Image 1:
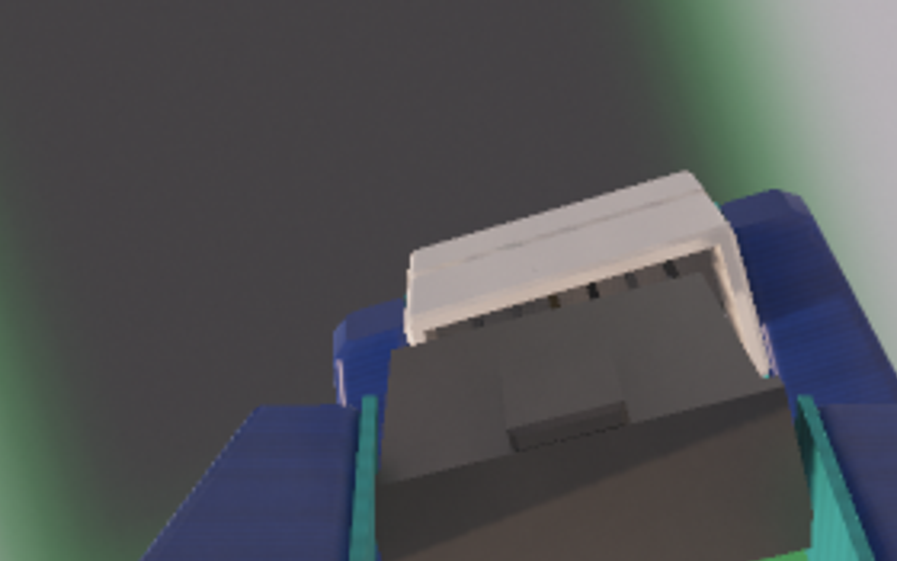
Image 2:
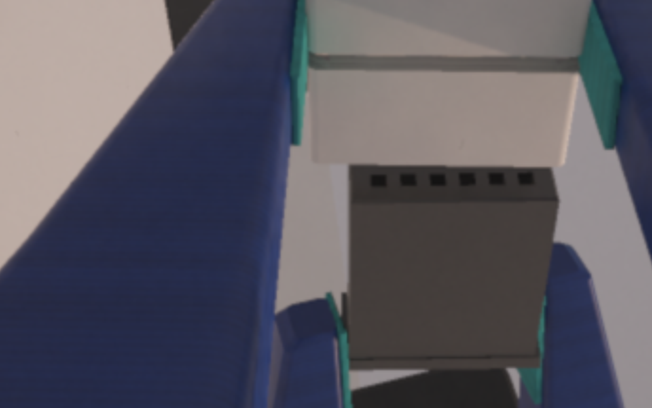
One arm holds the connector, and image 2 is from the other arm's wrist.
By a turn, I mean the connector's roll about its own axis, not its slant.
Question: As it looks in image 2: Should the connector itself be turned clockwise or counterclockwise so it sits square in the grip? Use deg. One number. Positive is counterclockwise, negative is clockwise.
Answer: 14
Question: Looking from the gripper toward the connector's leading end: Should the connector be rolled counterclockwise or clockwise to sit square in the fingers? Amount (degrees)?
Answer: Clockwise, 14°
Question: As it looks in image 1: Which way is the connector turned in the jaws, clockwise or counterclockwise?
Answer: Counterclockwise
